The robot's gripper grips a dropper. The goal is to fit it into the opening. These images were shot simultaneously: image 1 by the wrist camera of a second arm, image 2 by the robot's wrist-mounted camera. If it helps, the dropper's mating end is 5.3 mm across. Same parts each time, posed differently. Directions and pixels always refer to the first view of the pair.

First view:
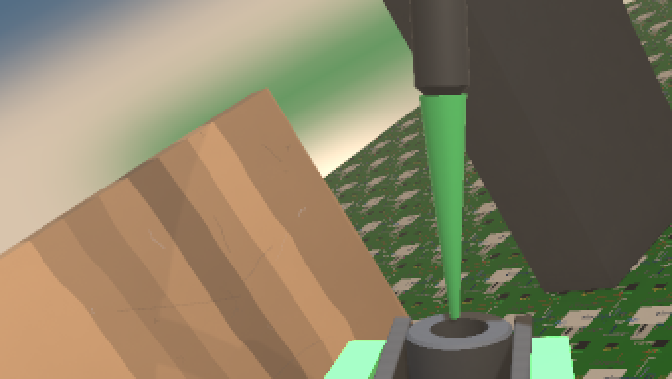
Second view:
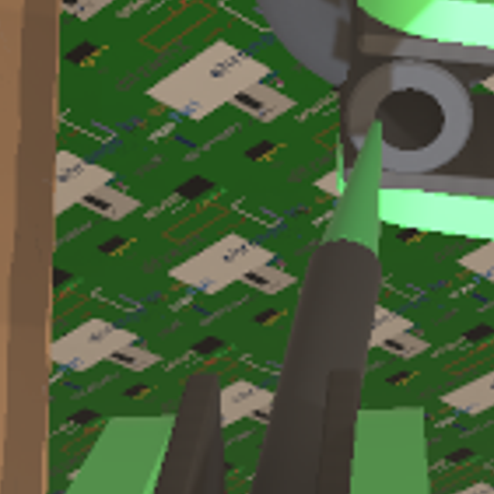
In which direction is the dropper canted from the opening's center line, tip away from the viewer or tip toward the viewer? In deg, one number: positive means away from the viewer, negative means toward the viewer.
-5.4
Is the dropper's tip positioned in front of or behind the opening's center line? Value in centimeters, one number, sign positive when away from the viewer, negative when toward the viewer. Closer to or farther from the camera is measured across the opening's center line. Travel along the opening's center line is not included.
+0.3
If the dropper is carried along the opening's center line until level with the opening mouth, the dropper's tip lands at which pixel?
(454, 319)

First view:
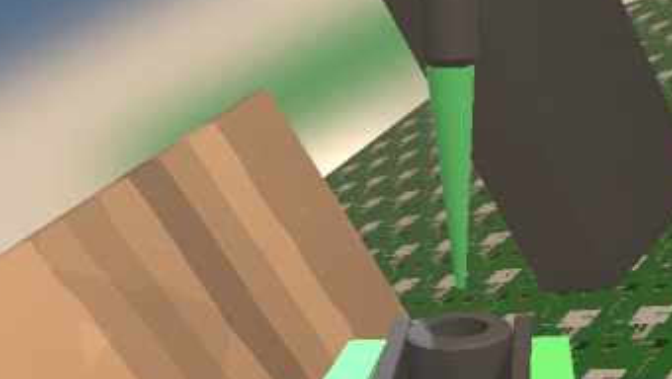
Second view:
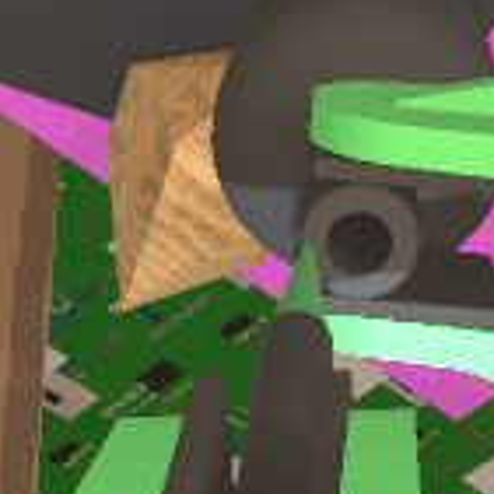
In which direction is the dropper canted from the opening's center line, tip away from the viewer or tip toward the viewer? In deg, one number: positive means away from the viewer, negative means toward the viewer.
0.0
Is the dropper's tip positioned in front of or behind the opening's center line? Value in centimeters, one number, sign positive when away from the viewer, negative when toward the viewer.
+0.5
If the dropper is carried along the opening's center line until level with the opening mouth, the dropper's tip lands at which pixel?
(462, 313)

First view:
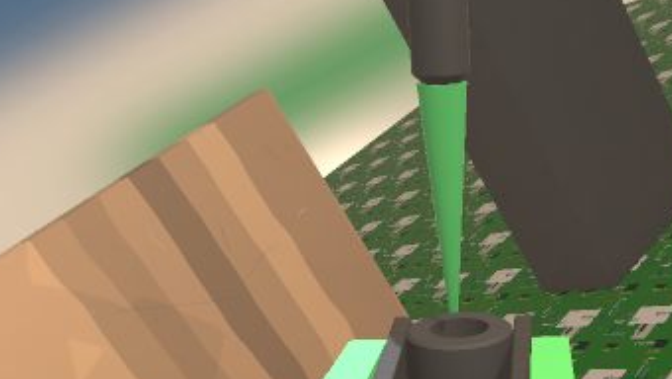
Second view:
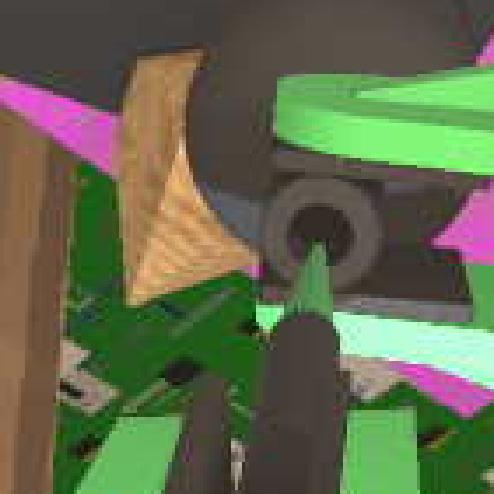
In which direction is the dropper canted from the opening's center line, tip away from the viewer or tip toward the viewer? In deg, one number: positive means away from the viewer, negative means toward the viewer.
0.0
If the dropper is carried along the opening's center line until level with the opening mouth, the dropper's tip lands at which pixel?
(454, 327)

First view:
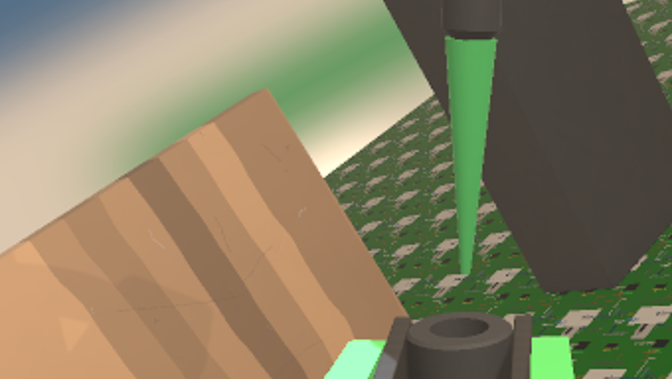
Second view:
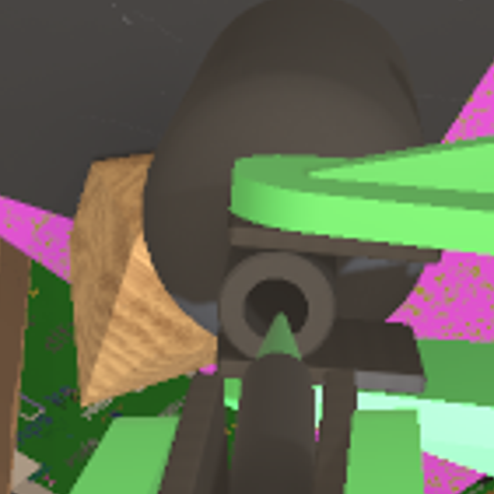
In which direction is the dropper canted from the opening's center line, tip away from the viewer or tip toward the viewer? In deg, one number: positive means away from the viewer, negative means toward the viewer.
+1.6
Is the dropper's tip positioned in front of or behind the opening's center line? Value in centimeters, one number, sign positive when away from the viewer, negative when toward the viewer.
-0.1
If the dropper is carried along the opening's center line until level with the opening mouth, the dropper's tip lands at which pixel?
(468, 329)
